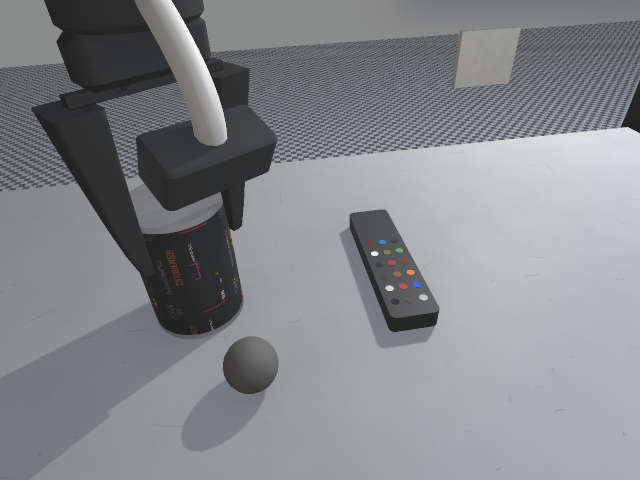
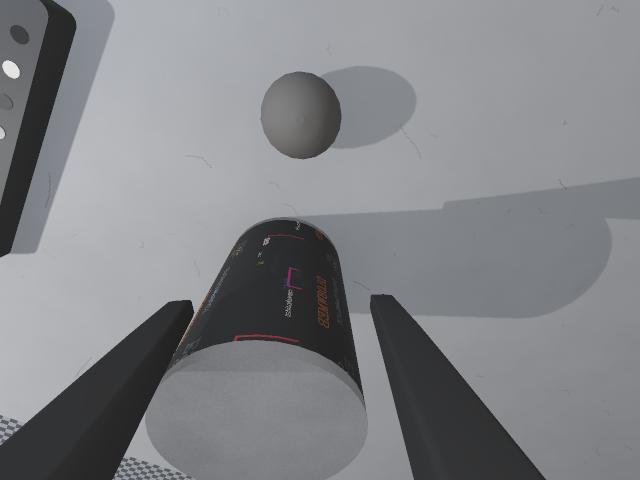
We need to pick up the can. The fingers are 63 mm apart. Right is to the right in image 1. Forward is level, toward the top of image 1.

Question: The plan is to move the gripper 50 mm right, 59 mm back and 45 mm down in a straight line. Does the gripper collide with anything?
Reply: No.
